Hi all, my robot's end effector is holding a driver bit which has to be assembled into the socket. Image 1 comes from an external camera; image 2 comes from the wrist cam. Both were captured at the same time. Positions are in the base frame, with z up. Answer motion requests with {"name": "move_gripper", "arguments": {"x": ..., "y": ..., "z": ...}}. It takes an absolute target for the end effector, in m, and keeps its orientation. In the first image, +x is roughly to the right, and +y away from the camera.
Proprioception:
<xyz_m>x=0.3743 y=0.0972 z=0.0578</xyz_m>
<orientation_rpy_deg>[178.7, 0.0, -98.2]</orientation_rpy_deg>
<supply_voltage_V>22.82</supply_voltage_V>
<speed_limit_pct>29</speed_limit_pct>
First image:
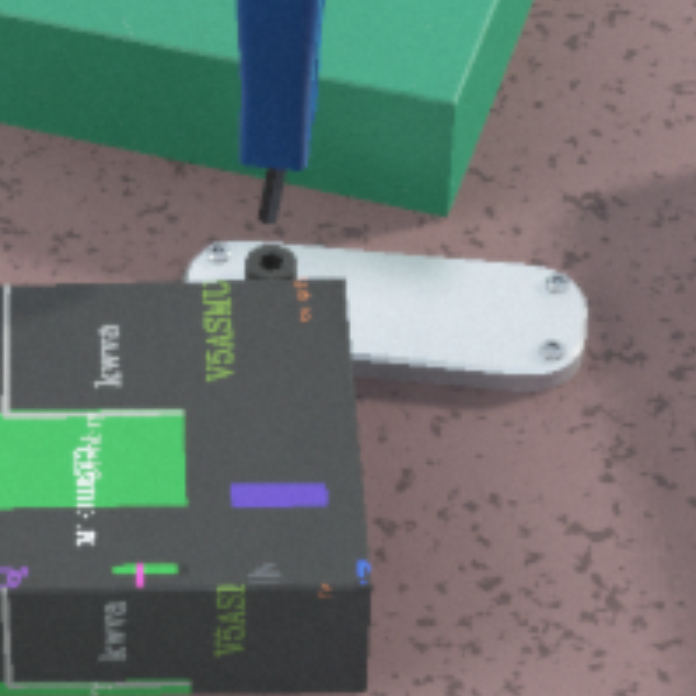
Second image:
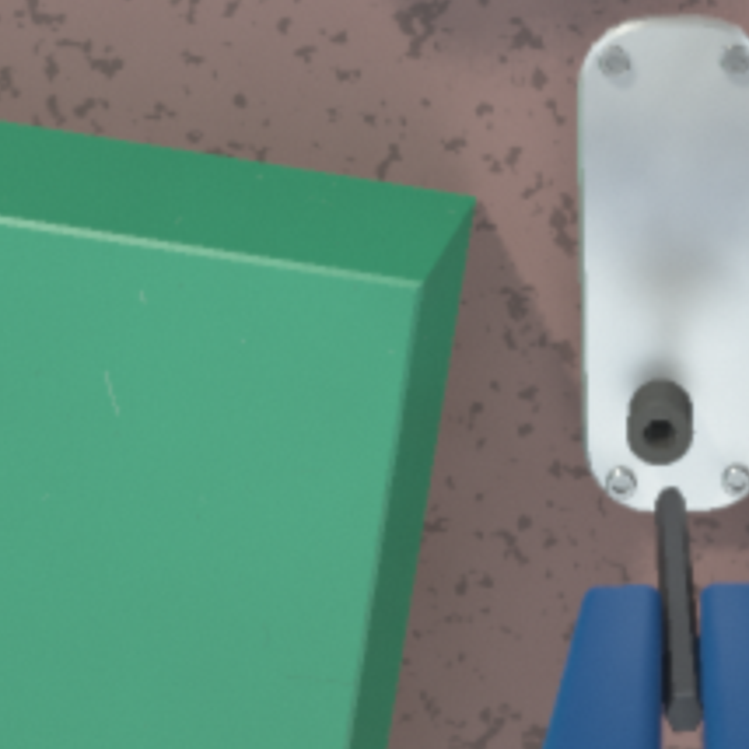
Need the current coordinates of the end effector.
x=0.3743 y=0.0972 z=0.0578
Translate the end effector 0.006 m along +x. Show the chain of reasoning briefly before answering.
Now at x=0.3743 y=0.0972 z=0.0578
Move by x=0.0060 y=0.0000 z=0.0000
x: 0.3743 + 0.0060 = 0.3803
y: 0.0972 + 0.0000 = 0.0972
z: 0.0578 + 0.0000 = 0.0578
Answer: {"name": "move_gripper", "arguments": {"x": 0.3803, "y": 0.0972, "z": 0.0578}}
